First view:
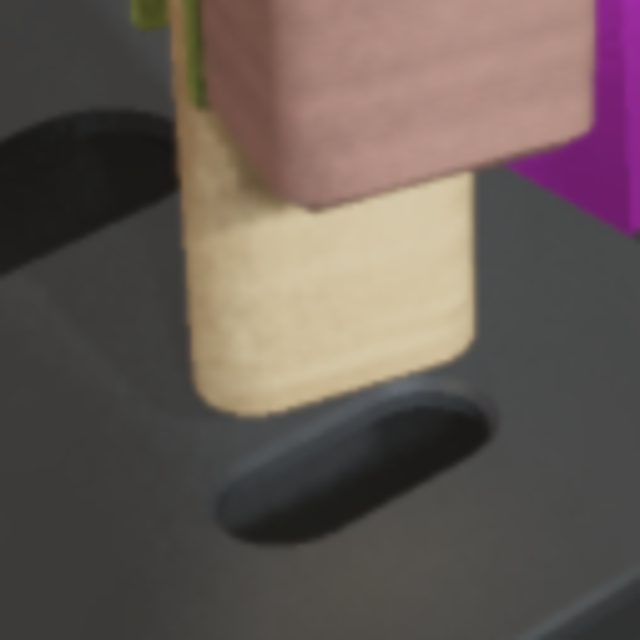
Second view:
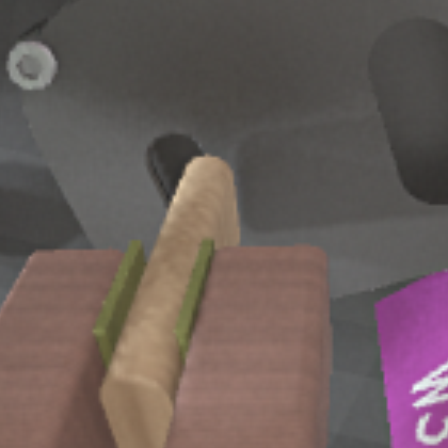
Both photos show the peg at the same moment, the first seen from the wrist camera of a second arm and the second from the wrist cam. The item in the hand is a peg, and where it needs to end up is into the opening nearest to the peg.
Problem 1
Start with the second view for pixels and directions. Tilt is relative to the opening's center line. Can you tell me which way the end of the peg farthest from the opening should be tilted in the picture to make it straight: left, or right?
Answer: Right
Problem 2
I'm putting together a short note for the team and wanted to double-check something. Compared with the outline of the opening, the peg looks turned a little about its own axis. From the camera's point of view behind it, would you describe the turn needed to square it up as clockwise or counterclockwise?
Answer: Counterclockwise
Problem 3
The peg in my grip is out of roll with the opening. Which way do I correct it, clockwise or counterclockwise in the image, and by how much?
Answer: Counterclockwise, by 16°.
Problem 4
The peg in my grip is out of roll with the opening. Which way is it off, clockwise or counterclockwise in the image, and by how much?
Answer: Clockwise, by 16°.
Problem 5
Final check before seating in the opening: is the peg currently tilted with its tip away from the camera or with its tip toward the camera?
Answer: It is tilted with its tip 2° toward the camera.
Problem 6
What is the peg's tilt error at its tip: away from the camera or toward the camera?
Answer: The tip is off by 2° toward the camera.
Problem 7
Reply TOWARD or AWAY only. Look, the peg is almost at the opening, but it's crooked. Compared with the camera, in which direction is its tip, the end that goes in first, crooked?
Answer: TOWARD
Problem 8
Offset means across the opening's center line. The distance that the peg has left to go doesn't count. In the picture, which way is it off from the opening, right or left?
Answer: right
